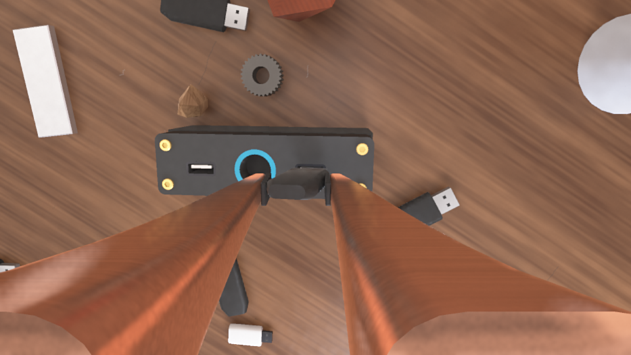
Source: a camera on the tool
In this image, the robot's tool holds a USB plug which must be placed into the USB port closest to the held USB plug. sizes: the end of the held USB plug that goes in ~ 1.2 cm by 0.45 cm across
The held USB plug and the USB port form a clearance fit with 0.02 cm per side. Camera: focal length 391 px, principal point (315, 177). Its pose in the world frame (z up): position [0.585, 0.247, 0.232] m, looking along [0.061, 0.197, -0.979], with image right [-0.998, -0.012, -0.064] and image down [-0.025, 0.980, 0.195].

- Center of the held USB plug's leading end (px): (314, 172)
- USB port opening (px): (310, 171)
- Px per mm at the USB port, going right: 2.1

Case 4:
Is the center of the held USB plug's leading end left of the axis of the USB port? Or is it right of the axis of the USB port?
Right
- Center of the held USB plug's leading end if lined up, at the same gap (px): (309, 172)
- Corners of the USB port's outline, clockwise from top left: (297, 166), (323, 166), (323, 176), (297, 176)

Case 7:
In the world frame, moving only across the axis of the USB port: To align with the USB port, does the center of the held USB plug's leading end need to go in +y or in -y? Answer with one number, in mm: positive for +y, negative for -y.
0

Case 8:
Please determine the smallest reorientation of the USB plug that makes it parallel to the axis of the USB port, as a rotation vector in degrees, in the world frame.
[-3, -7, 0]
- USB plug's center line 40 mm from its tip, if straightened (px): (306, 192)

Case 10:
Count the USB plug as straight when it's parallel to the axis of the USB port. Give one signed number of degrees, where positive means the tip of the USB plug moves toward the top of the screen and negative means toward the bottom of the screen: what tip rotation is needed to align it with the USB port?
2.6

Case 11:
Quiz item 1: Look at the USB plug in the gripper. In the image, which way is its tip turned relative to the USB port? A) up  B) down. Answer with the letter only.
B
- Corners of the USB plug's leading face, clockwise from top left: (301, 167), (327, 168), (327, 177), (301, 176)

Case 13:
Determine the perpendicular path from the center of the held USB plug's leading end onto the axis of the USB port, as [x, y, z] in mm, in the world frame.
[2.0, 0.1, 0.0]
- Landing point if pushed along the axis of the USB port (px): (314, 171)

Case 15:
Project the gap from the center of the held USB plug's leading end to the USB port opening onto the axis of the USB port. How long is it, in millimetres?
Hard to tell from nearly end-on: about 0 to 10 mm. A look from the side would help.
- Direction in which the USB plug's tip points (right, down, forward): [0.19, -0.15, 0.97]

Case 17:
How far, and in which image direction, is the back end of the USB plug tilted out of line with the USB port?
7.2° to the left

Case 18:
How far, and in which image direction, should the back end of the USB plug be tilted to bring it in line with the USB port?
7.2° to the right

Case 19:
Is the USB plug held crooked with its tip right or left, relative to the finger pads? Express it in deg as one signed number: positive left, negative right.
-10.9

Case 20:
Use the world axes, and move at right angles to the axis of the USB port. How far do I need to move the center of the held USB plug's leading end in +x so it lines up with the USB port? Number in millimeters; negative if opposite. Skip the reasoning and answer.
2

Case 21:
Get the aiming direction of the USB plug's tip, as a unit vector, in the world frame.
[-0.13, 0.04, -0.99]
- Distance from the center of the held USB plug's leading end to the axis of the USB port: 2 mm
